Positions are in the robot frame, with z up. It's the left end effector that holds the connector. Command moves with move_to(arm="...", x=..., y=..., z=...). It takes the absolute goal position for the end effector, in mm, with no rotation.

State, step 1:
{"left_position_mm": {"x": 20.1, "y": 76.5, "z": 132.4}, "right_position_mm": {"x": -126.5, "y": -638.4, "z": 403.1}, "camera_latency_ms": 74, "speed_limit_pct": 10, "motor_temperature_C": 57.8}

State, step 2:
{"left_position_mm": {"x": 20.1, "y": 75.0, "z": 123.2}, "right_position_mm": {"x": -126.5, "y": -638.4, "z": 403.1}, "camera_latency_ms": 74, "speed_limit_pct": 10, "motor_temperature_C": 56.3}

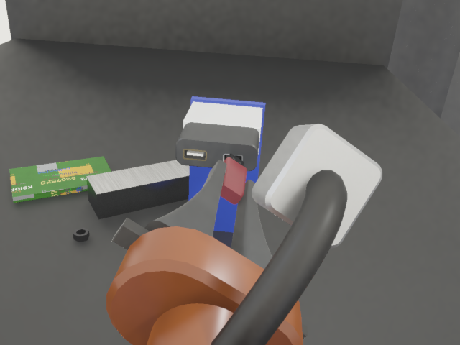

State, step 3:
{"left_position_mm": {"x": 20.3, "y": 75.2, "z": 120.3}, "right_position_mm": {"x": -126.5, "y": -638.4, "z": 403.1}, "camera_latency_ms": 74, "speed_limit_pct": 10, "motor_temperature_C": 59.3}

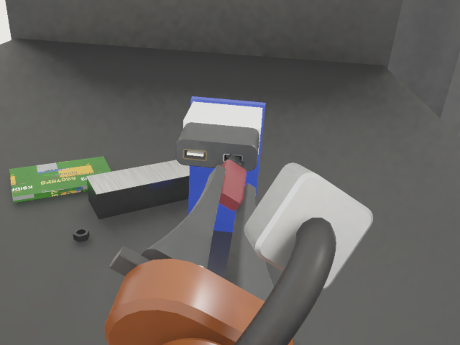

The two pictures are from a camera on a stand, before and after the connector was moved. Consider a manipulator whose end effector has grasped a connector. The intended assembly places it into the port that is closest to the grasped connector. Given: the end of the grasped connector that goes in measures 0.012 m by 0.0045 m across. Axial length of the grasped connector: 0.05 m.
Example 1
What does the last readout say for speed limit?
10%

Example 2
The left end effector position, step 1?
{"x": 20.1, "y": 76.5, "z": 132.4}
